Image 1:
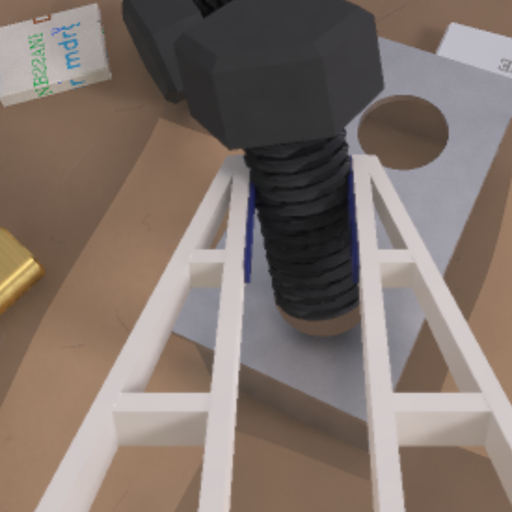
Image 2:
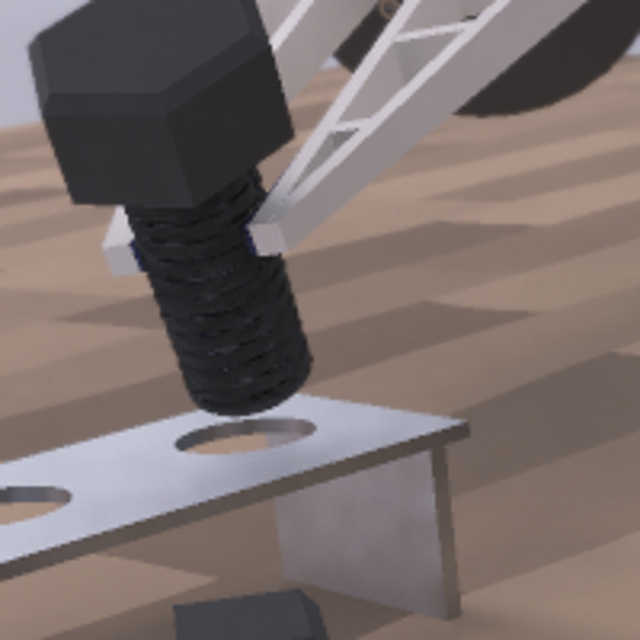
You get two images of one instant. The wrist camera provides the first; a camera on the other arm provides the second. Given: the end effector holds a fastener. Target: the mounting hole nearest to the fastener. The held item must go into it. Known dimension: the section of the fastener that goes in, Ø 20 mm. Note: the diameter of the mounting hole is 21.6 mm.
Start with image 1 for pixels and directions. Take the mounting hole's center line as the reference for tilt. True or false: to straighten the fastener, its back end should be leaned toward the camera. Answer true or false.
true
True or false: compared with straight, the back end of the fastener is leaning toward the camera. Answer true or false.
false
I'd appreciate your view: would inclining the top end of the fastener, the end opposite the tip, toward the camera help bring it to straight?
Yes
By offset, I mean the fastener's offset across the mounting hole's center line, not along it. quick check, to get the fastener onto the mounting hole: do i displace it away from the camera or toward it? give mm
away from the camera, 4.4 mm
